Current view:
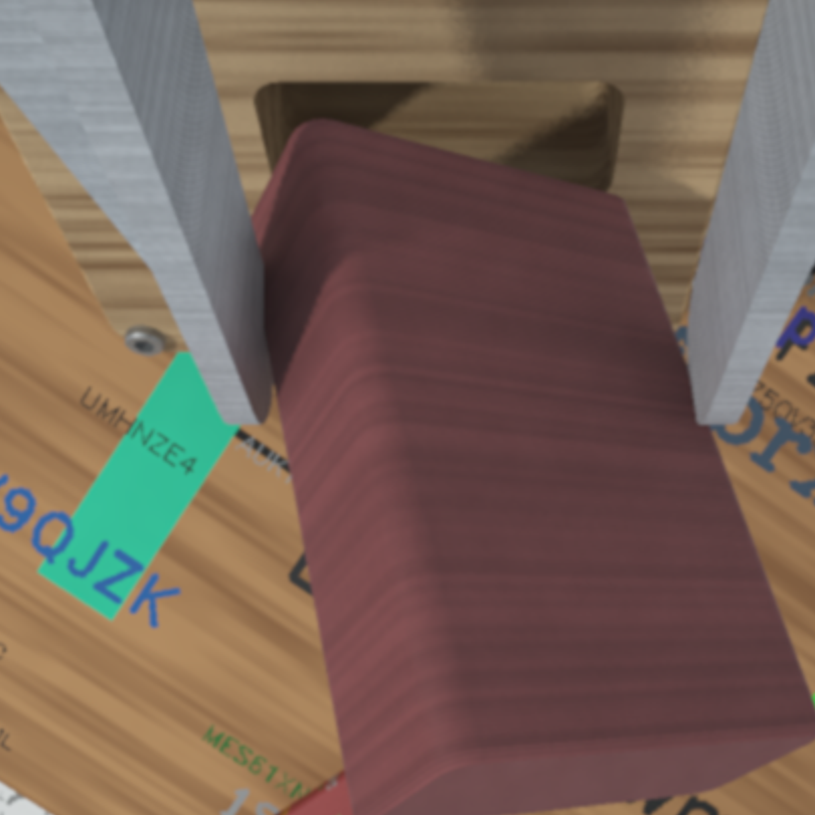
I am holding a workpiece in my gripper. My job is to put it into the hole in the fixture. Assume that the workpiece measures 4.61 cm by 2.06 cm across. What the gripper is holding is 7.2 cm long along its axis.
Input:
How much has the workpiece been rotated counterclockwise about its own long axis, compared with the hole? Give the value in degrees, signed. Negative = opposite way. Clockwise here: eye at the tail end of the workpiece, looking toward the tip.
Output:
-30
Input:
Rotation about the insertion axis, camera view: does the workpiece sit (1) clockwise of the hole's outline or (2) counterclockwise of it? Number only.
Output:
1
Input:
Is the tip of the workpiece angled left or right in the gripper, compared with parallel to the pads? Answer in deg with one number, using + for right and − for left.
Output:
-13
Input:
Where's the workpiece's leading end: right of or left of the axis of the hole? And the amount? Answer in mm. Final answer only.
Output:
0.4 mm right
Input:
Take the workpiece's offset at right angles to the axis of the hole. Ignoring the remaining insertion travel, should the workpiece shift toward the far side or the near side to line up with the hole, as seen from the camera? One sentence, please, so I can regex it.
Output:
It should shift toward the far side.
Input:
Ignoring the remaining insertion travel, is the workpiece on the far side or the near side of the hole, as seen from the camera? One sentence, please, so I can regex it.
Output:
It is on the near side.
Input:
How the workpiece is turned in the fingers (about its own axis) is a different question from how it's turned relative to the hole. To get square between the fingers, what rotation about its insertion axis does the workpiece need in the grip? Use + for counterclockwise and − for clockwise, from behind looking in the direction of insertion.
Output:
30°
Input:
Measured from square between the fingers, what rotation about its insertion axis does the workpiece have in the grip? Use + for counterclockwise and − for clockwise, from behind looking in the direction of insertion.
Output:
-30°
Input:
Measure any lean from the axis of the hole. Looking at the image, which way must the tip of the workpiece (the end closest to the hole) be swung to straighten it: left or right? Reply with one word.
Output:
right
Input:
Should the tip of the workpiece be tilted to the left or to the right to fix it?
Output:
The tip should be tilted to the right.
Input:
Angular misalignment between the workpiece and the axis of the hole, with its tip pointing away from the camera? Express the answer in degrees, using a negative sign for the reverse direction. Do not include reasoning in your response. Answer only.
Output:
2
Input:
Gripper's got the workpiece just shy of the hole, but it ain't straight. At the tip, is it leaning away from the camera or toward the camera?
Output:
Away
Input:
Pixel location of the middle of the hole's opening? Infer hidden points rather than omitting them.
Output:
(441, 144)
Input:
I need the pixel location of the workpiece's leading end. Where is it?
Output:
(442, 214)
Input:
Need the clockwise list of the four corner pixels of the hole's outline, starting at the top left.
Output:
(248, 81), (628, 81), (610, 199), (277, 199)
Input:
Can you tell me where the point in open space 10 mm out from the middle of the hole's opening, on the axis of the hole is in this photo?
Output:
(440, 204)
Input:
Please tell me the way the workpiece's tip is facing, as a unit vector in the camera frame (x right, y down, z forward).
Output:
[-0.23, -0.88, 0.43]
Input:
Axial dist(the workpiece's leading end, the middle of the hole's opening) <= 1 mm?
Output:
No
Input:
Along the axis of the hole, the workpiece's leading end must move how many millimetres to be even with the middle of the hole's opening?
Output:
14.2 mm
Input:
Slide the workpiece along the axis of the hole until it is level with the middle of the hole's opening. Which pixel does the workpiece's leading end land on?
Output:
(444, 126)
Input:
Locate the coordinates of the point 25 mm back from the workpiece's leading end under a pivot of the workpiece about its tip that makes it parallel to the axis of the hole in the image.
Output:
(439, 388)
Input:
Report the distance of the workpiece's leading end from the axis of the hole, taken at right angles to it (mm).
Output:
3.2
